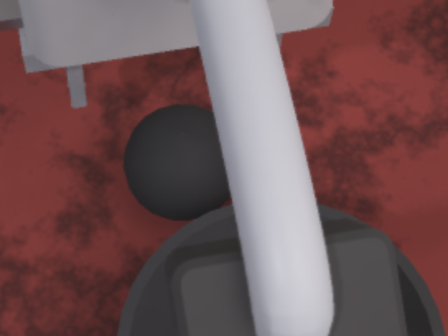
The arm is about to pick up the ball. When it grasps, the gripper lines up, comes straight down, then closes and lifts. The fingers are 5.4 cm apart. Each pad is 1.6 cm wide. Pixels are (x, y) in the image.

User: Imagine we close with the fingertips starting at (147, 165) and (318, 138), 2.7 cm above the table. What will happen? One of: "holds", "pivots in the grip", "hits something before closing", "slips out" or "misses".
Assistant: hits something before closing
